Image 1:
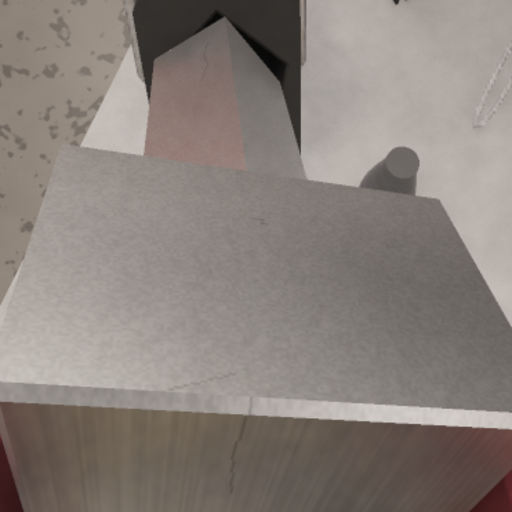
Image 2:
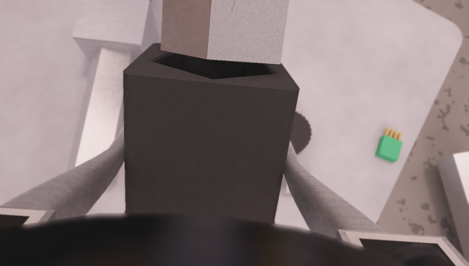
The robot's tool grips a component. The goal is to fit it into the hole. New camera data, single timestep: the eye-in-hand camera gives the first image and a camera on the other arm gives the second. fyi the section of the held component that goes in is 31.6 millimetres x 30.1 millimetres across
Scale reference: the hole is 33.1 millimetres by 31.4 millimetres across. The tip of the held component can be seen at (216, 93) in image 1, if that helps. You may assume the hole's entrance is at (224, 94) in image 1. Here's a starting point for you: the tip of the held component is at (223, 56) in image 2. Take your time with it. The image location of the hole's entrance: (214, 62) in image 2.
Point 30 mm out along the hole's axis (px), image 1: (228, 129)
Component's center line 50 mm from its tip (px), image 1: (224, 193)
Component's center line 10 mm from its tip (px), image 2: (226, 17)
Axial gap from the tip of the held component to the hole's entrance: 2.1 mm
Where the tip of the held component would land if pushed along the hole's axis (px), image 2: (222, 63)
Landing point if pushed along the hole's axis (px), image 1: (215, 91)
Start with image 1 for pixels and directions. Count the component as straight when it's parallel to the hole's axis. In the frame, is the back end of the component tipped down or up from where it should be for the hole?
down
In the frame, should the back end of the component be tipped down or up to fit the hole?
up
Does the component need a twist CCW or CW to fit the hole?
It needs a 14° twist CCW.
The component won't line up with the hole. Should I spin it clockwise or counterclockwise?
Spin it 14° counterclockwise.
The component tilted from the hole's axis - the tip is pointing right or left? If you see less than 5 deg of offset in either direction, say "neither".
neither
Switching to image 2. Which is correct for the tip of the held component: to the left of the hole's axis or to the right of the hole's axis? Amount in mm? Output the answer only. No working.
Right, 2.2 mm
